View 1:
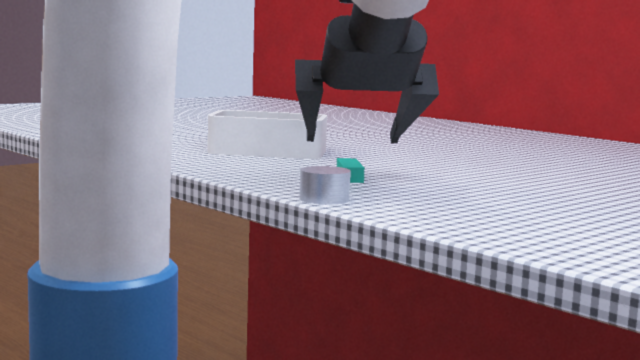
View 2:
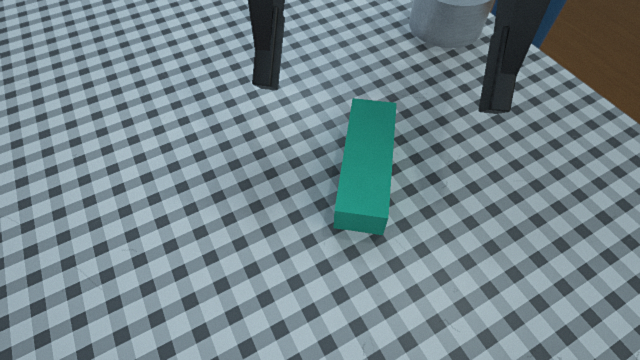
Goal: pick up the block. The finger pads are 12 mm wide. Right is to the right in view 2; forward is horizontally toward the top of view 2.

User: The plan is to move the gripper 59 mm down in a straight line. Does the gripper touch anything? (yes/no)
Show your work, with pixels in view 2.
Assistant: Path of the gripper's tip: (376, 99) to (363, 176)
Height above the table: 48 mm to -11 mm
After 43 mm, a finger hits the table at (284, 146).
Answer: yes
